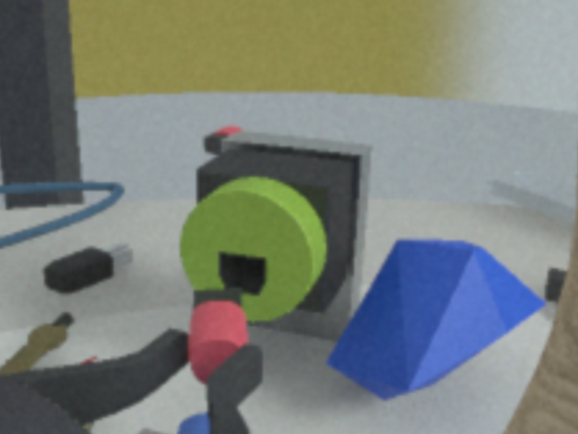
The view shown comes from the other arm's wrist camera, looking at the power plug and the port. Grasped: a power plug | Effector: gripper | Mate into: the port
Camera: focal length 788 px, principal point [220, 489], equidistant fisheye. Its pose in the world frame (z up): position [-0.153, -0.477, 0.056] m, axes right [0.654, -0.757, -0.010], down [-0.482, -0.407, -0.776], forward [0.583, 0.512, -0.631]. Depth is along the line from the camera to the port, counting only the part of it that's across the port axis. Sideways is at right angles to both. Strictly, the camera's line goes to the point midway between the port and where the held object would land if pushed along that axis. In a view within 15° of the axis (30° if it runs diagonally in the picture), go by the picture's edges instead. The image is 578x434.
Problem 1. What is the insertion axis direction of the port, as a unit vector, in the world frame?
[0.95, 0.33, 0.00]

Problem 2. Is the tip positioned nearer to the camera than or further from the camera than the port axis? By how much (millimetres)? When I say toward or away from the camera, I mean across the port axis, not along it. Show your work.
Tip at [218, 306], port at [242, 274]
Gap along the axis ≈ 17.3 mm
Pushed straight in, it lands at [237, 285]
Its miss has a component of 11.6 px further from the camera
Scale that way ≈ 2.49 px/mm
Offset = 11.6 / 2.49 = 4.7 mm
=> further, 4.7 mm

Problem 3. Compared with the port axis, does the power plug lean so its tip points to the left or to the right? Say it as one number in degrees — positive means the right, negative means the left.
-16

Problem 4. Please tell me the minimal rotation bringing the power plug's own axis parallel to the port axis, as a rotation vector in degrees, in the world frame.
[0, 0, -21]

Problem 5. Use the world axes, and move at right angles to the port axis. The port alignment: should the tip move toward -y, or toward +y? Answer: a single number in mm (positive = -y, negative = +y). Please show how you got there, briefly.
Move to the right ≈ -1.5 mm, along [0.26, -0.74, -0.62]
Move further from the camera ≈ -4.6 mm, along [-0.20, 0.59, -0.78]
y: -1.5 × -0.74 + -4.6 × 0.59 = -1.6 mm
=> 1.6

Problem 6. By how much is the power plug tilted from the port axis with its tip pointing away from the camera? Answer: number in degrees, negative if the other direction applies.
14
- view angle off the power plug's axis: 25°
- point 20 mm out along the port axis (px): [220, 297]
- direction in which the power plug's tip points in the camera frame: [0.01, -0.62, 0.78]
